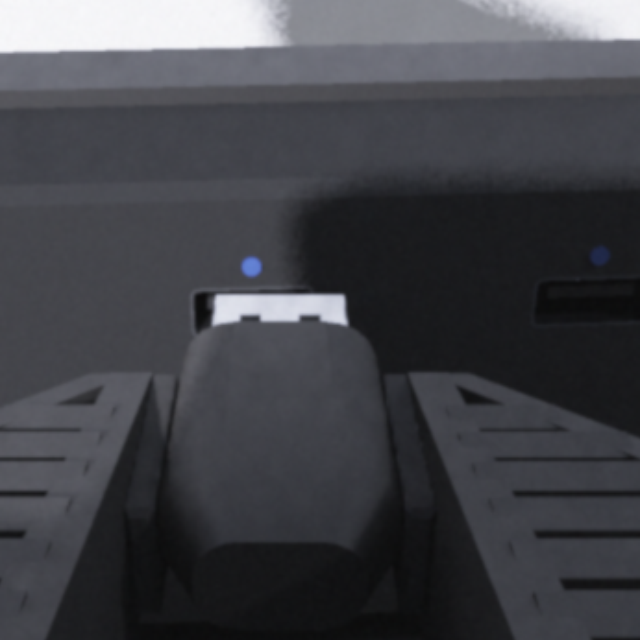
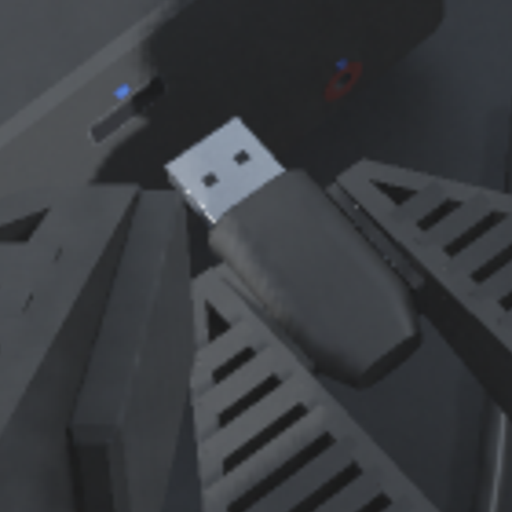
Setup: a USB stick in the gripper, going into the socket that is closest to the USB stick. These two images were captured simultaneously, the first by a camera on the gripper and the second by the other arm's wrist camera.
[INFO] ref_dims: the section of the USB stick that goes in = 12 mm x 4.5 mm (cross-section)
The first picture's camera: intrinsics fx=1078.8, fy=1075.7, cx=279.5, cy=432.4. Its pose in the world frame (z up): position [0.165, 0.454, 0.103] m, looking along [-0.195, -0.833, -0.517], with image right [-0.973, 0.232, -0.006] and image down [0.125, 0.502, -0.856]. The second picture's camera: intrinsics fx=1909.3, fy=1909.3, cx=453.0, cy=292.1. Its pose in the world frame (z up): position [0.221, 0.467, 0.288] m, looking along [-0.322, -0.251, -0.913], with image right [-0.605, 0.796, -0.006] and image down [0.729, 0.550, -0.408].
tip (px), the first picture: (280, 315)
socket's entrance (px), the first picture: (252, 312)
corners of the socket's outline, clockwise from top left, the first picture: (192, 291), (311, 288), (310, 332), (195, 336)
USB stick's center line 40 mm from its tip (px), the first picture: (280, 581)
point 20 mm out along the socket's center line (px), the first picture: (261, 402)
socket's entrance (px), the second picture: (127, 109)
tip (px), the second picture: (202, 148)
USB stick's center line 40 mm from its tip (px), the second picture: (387, 358)
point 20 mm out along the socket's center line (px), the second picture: (219, 202)
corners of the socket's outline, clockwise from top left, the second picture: (88, 127), (160, 73), (165, 92), (95, 146)
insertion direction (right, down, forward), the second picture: [-0.68, -0.66, 0.30]
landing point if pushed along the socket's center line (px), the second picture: (131, 77)
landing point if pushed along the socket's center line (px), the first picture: (270, 255)
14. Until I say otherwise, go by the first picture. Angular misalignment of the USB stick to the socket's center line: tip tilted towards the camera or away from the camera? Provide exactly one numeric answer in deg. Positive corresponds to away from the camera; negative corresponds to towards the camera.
1
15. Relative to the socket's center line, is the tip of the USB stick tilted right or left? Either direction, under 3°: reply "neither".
right
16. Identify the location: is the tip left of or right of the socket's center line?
right
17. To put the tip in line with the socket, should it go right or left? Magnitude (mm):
left, 2.7 mm
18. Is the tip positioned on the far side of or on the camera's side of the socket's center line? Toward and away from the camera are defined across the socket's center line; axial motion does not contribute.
camera's side
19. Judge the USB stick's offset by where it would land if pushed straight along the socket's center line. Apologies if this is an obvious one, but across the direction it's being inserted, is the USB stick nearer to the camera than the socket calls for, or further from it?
nearer
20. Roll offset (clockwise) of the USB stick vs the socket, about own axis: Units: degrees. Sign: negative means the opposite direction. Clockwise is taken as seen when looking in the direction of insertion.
0
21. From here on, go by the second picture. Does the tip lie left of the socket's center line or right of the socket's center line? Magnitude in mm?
right, 3.6 mm
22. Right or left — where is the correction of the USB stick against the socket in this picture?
Left
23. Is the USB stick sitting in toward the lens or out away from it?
in
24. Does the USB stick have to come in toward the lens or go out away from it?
out
